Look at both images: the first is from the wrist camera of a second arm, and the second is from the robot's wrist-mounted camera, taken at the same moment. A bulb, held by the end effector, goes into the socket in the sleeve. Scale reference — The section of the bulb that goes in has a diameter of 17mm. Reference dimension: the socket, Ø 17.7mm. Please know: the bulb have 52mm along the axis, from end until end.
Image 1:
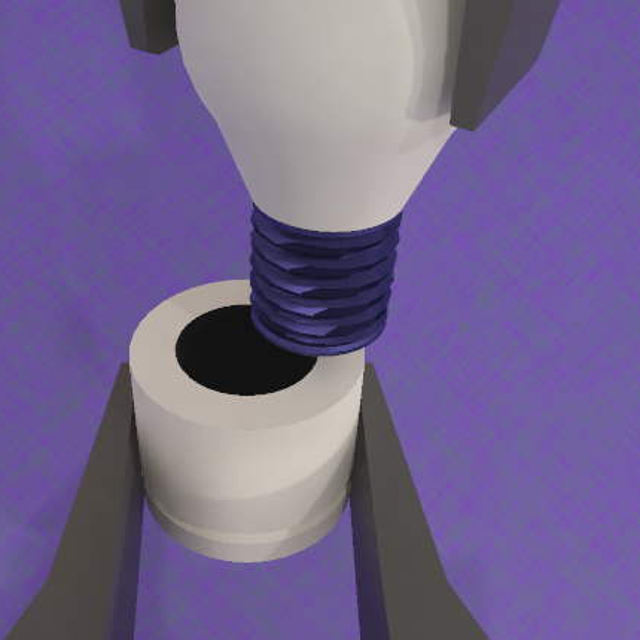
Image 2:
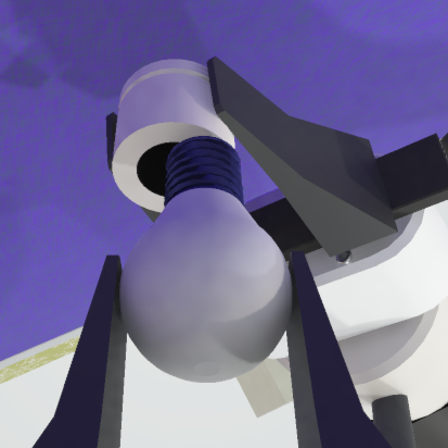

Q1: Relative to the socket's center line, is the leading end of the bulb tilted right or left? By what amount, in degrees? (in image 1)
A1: left, 1°
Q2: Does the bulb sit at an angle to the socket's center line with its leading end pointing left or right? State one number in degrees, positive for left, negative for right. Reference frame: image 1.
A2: 1
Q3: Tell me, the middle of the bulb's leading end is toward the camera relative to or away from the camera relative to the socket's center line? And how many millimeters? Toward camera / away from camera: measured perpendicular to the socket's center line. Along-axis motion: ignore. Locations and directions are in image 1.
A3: away, 2 mm
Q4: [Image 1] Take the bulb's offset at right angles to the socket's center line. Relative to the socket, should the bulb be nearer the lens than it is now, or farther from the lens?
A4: Nearer
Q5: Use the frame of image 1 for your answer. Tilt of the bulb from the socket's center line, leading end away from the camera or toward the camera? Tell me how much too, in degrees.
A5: toward, 1°
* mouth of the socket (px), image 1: (247, 347)
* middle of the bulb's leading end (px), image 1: (318, 316)
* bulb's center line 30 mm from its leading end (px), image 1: (336, 75)
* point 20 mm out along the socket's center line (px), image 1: (247, 205)
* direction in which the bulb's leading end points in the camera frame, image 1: [-0.01, 0.78, 0.63]
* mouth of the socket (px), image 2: (174, 171)
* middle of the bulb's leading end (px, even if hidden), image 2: (203, 163)
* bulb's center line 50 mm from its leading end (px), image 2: (206, 356)
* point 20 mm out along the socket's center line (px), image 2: (173, 235)
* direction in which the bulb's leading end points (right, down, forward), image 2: [-0.01, -0.74, 0.68]
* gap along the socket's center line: 4 mm
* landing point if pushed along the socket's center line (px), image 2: (202, 152)
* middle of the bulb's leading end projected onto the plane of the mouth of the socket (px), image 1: (316, 340)
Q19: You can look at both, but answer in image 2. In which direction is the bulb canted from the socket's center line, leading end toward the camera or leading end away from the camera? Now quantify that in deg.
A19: away, 1°
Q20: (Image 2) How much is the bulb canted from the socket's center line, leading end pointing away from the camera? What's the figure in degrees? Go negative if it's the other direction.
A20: 1
